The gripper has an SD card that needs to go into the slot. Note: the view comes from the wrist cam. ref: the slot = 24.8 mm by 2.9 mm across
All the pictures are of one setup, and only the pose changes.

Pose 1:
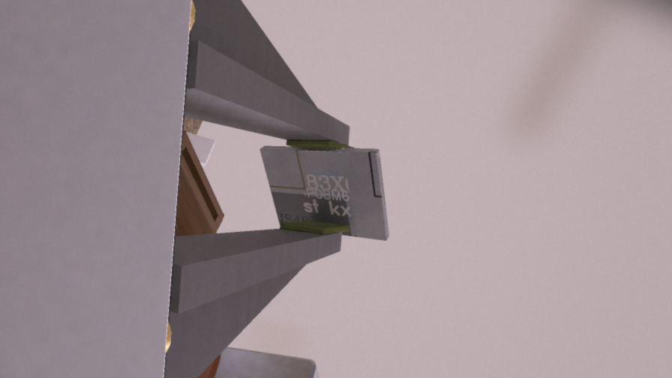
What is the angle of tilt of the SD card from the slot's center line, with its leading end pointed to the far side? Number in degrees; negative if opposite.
14
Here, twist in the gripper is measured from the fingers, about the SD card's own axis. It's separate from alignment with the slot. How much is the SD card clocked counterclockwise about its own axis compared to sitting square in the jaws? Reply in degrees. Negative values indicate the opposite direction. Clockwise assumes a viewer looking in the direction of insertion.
30
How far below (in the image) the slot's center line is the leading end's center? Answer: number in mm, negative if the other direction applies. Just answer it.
1
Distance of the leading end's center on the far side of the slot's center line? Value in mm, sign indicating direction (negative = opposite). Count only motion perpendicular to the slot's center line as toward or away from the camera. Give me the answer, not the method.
1
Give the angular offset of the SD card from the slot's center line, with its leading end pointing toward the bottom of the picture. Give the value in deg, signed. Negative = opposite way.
-6

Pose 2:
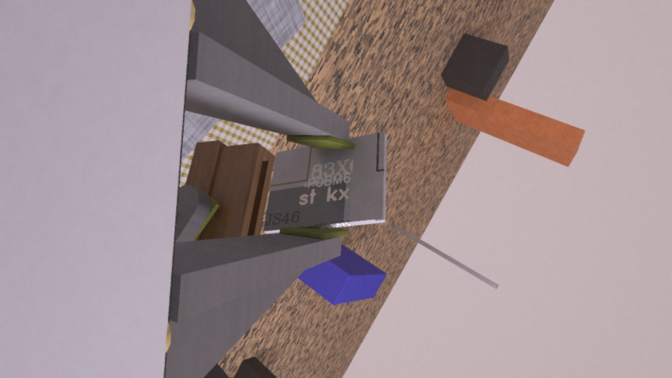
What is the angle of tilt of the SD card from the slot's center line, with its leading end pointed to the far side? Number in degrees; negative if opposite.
-3
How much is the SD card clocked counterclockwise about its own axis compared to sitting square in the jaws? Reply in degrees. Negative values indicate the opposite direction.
-26
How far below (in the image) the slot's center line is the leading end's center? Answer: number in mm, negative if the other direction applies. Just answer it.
-2
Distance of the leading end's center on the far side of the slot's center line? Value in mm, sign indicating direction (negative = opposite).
-4
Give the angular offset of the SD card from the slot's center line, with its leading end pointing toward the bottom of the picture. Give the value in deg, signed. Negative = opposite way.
5

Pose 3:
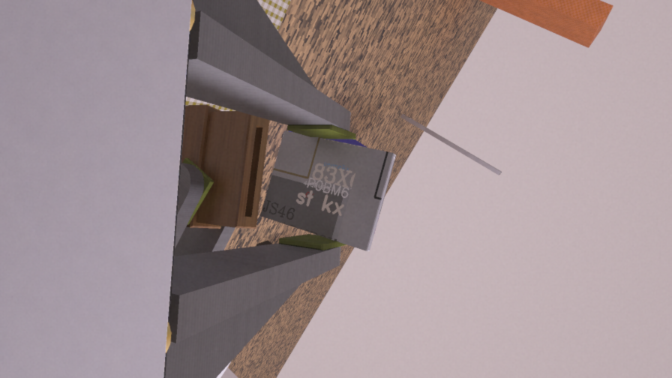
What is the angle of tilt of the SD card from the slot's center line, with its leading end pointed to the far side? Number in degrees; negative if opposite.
0
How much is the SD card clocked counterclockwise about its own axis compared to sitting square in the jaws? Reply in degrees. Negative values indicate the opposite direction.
-7
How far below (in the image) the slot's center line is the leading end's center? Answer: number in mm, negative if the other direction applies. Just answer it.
0
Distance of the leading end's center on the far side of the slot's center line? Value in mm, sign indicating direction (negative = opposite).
3
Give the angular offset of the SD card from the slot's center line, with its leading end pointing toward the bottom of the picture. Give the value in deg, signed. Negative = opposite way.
-9

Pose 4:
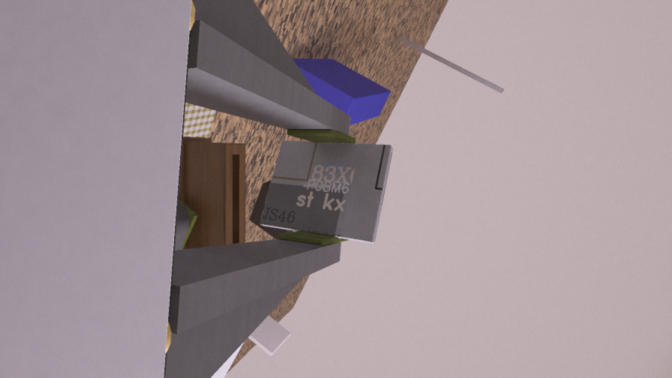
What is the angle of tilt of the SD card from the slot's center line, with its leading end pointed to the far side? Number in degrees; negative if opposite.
1
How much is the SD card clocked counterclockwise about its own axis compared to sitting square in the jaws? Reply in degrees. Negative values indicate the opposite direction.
-16
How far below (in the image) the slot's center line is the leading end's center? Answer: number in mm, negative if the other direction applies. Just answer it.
-6
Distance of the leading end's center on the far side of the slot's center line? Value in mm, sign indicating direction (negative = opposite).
3
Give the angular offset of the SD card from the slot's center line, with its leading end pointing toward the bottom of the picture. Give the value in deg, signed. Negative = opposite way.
-1

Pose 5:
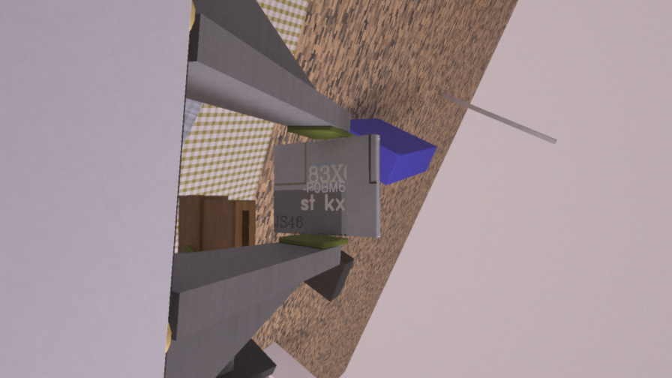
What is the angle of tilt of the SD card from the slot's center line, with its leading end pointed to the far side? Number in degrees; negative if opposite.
1
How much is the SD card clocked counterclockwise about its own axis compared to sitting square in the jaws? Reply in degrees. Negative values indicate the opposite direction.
0
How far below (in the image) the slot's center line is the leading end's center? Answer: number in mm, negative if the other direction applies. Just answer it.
-18
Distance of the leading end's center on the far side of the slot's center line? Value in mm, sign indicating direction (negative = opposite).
-2
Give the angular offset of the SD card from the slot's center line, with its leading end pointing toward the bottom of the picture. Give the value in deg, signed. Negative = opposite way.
0

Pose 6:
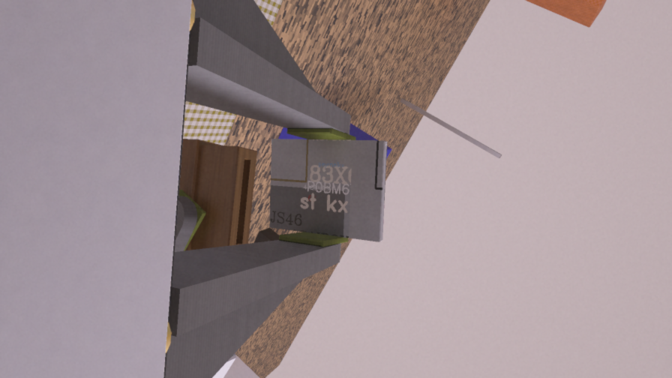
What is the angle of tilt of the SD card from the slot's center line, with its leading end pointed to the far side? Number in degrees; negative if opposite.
0
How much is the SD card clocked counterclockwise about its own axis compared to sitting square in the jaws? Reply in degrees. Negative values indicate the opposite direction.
5
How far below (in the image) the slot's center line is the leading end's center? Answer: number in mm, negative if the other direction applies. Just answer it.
-6
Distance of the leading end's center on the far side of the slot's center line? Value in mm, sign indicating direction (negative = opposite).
-3
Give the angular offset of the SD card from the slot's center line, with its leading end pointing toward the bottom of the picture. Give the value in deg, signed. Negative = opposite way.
0

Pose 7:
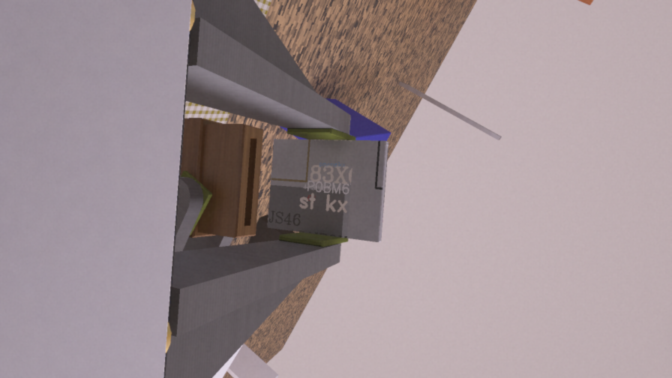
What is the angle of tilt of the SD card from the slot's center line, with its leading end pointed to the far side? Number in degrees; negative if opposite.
0
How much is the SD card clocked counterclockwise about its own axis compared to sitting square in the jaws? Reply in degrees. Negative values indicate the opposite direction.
0
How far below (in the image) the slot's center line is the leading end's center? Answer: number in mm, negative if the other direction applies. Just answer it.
0
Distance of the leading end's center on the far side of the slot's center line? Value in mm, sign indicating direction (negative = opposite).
0
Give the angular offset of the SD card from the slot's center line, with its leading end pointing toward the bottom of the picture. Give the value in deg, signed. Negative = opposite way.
0

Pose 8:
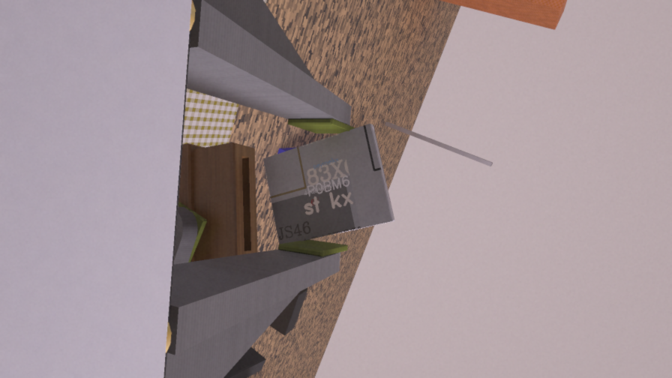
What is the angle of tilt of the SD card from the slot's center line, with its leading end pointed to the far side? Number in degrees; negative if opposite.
-1
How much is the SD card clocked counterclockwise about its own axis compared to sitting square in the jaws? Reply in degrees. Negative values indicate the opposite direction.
0
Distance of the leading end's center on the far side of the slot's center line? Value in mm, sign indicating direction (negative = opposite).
6
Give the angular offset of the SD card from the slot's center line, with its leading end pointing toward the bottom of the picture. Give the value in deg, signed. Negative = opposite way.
8
